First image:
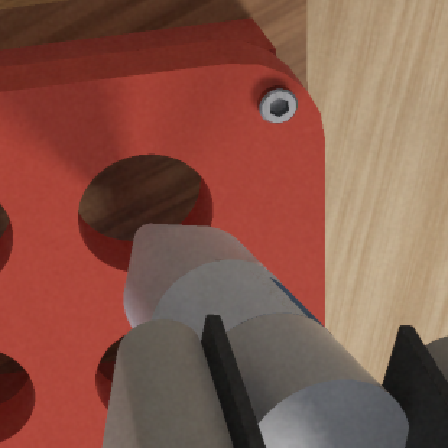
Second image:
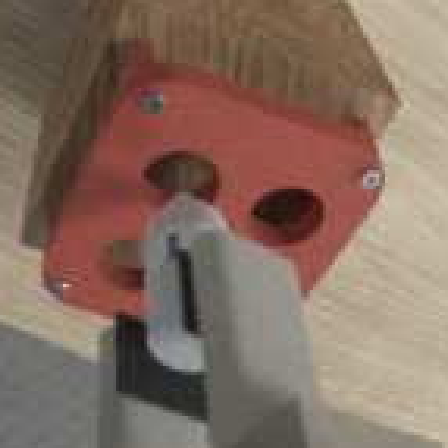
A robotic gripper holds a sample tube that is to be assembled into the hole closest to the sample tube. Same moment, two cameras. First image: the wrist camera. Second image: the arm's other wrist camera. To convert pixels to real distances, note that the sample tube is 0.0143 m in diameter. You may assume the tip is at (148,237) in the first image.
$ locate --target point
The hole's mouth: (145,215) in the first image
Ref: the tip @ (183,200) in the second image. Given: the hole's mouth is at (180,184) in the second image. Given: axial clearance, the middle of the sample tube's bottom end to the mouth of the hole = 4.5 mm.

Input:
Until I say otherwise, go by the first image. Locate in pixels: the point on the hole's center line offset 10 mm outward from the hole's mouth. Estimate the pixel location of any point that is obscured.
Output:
(159,260)
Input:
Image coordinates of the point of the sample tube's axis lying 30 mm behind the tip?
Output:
(261,379)
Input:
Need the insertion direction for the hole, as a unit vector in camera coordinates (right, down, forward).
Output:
[-0.01, -0.40, 0.92]
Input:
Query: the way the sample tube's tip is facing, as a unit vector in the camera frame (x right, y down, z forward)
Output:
[-0.18, -0.29, 0.94]
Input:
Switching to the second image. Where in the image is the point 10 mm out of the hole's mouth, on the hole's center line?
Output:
(183,217)
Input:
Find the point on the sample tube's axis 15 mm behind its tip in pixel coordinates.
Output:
(187,241)
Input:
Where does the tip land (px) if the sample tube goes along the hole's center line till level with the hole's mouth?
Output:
(182,186)
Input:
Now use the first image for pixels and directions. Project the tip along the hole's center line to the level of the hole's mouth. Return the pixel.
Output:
(143,218)
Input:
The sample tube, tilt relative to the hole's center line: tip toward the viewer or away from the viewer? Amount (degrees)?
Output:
away, 3°
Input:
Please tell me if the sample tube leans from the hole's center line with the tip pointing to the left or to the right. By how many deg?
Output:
left, 11°
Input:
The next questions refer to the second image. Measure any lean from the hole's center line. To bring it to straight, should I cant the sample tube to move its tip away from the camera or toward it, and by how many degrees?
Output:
Tip toward the camera, 11°
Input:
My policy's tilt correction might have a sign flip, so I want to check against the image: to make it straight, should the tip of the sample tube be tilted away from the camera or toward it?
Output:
The tip should be tilted toward the camera.
